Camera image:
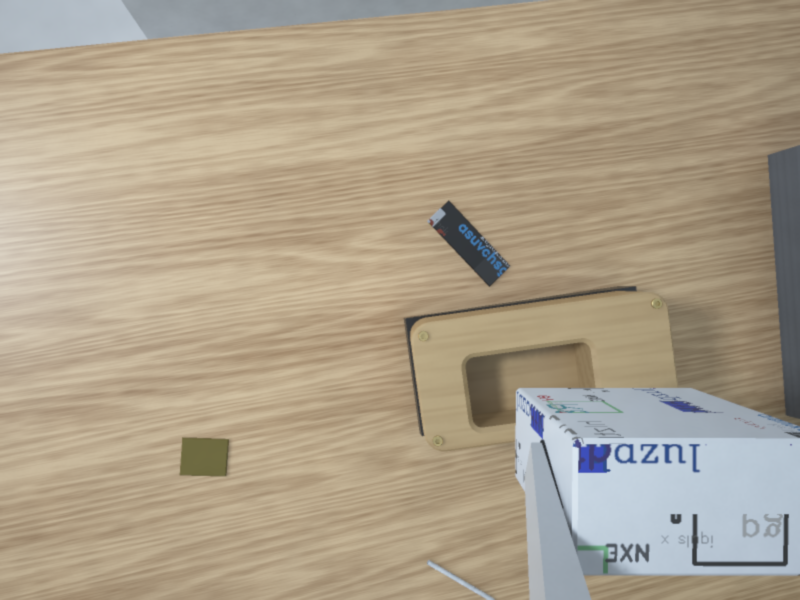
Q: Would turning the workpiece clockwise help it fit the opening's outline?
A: No.
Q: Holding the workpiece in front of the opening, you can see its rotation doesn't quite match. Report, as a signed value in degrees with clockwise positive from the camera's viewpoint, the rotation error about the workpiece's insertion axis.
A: +8 degrees
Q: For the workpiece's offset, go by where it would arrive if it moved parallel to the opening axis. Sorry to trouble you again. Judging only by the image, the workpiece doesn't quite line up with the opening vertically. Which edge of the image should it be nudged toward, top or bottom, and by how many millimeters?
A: Bottom, 2.2 mm
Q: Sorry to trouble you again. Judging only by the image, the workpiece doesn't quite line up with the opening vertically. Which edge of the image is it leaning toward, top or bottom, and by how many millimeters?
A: Top, 2.2 mm
